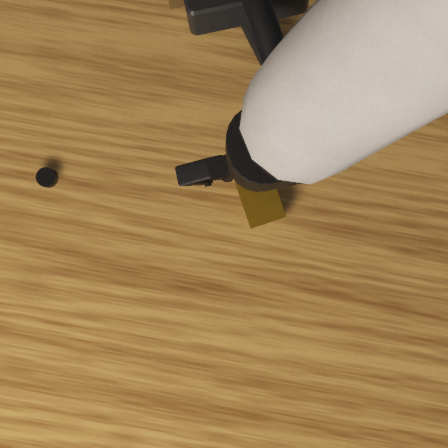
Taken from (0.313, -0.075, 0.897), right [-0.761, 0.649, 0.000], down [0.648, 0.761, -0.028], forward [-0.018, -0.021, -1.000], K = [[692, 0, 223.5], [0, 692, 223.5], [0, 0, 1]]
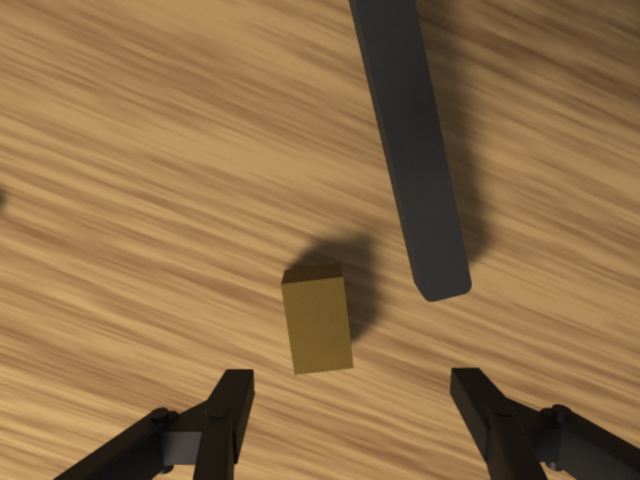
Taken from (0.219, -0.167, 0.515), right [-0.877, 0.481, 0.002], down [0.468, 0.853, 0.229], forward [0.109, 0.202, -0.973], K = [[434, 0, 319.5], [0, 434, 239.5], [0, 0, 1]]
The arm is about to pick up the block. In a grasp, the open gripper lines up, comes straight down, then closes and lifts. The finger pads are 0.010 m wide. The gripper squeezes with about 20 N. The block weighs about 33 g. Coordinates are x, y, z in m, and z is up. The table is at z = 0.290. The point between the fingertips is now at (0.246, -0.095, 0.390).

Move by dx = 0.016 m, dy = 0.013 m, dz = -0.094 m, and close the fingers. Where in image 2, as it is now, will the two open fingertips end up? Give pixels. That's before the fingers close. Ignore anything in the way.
(266, 319) and (382, 318)

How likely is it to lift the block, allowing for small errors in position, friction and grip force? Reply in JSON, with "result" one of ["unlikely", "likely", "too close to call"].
{"result": "likely"}
